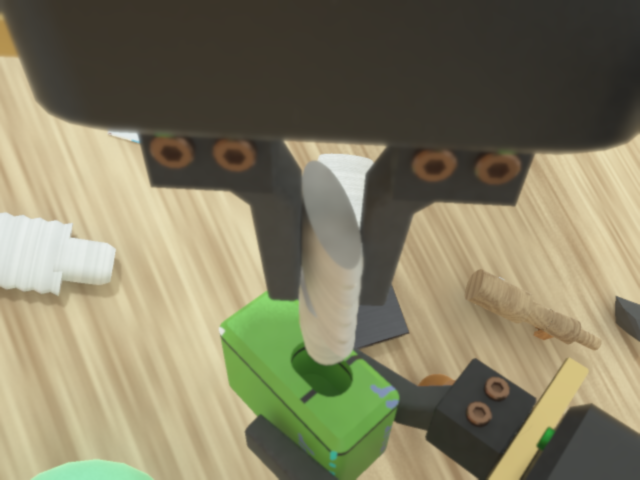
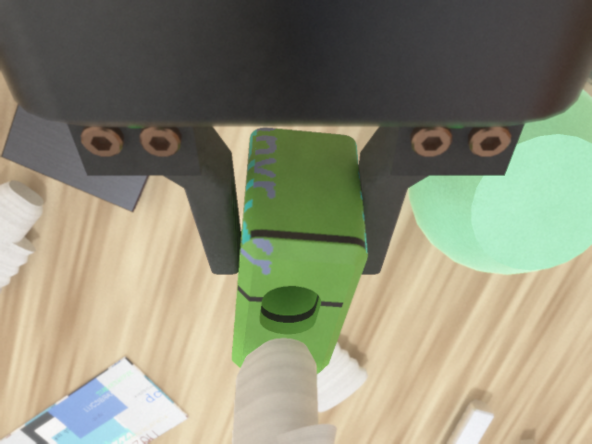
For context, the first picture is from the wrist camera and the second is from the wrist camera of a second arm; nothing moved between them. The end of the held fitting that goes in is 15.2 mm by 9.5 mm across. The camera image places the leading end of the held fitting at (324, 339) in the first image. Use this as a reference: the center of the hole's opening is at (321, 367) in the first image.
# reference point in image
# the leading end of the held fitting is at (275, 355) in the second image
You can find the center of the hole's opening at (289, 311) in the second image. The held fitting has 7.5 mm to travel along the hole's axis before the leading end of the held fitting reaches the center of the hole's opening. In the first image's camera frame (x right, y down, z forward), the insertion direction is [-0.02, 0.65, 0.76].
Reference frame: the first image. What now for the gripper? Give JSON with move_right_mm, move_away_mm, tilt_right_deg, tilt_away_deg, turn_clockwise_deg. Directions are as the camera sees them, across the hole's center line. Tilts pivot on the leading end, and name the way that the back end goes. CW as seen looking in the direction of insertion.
{"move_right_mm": -0.4, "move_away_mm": -2.4, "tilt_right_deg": 0, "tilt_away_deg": 0, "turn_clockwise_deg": -29}
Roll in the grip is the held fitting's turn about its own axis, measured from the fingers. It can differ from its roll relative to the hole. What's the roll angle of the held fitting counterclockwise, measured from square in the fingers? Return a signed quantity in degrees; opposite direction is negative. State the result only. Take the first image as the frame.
17
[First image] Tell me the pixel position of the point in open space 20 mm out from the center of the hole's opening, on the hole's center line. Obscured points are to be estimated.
(324, 316)
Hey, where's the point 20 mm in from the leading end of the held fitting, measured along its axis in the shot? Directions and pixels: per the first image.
(327, 283)
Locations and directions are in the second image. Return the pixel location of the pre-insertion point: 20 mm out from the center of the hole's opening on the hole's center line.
(288, 428)
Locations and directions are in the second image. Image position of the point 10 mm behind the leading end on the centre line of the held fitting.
(274, 415)
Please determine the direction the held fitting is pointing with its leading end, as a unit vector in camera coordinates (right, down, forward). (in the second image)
[-0.01, -0.76, 0.65]
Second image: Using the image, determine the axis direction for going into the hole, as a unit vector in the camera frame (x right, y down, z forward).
[0.00, -0.76, 0.65]
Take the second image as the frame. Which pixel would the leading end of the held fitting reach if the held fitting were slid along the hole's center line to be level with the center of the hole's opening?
(276, 314)
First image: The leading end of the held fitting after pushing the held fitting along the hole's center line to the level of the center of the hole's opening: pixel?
(324, 357)
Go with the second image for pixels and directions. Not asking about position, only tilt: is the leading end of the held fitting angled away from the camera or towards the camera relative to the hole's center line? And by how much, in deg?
0 deg
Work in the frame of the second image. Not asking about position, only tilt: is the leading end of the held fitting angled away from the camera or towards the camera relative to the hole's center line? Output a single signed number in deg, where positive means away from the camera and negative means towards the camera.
0
